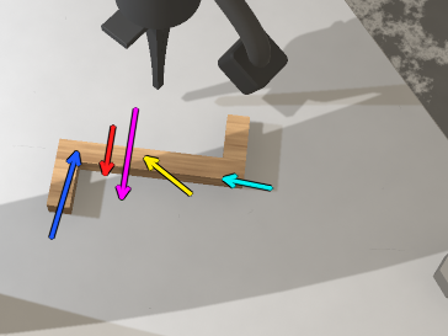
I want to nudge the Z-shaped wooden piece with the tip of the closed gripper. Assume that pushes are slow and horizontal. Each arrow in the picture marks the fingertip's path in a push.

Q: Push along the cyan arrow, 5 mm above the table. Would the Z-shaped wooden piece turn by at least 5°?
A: No

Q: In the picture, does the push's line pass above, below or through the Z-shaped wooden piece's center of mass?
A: Through it

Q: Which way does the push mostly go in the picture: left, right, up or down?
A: left

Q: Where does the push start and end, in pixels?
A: From [270, 188] to [224, 179]
